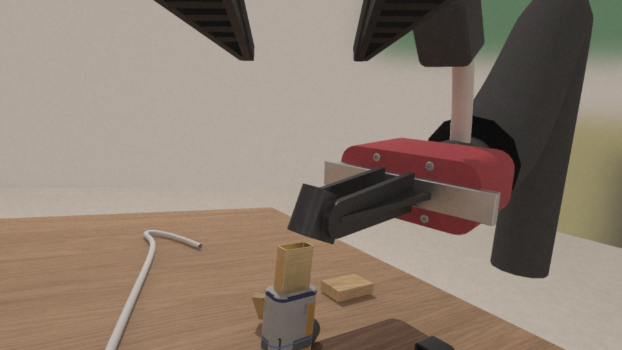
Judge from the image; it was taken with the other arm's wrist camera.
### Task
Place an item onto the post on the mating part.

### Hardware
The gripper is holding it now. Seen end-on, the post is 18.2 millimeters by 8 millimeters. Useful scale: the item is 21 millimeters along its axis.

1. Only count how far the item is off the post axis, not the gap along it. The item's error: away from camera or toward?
Toward the camera.

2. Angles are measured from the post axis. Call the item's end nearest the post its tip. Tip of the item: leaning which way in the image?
Left

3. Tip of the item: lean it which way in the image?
Right

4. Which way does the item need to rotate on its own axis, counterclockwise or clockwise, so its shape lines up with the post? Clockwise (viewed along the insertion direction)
Clockwise

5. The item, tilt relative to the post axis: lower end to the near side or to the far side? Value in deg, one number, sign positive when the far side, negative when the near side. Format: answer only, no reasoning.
-14

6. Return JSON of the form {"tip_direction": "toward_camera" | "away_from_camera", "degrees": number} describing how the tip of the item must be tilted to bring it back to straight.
{"tip_direction": "away_from_camera", "degrees": 14}

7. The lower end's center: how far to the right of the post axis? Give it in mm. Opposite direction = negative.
7

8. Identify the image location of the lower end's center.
(310, 237)

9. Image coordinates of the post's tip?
(295, 245)

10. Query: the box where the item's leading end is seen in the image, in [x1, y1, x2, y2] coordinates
[283, 227, 336, 245]

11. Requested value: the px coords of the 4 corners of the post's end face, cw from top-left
(276, 245), (305, 241), (314, 246), (285, 250)

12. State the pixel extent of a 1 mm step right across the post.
2.0

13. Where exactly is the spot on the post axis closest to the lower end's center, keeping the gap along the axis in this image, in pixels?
(297, 223)

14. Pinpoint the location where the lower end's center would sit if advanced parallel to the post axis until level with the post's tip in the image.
(308, 261)

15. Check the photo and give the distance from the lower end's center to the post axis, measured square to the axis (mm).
22 mm
